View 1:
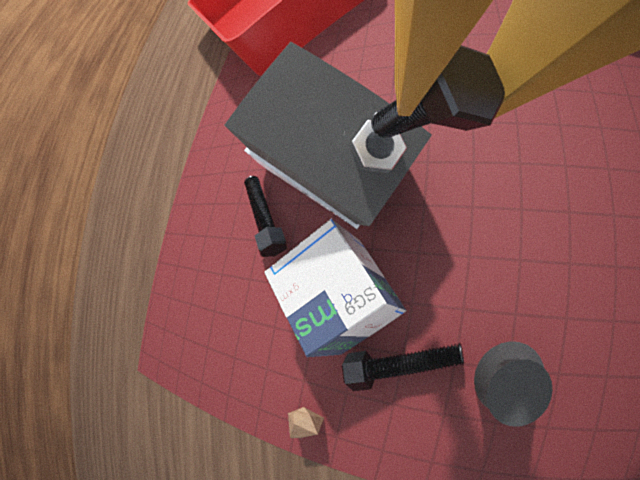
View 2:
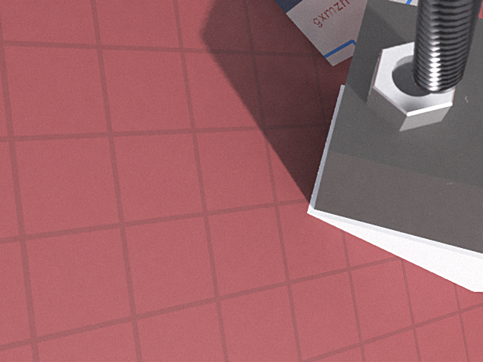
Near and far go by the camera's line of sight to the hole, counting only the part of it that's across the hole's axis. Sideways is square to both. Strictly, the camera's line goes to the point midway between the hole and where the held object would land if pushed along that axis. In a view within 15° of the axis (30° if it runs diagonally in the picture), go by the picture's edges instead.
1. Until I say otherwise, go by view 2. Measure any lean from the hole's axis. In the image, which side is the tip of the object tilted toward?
Right

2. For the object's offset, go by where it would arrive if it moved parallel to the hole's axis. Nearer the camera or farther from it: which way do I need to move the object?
Farther from it.

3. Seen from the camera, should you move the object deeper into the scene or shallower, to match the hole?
Deeper

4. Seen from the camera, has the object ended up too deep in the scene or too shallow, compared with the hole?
Too shallow

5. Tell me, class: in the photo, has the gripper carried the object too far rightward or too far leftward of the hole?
It has carried it too far rightward.

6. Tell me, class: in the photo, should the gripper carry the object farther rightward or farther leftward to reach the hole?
It should carry it farther leftward.
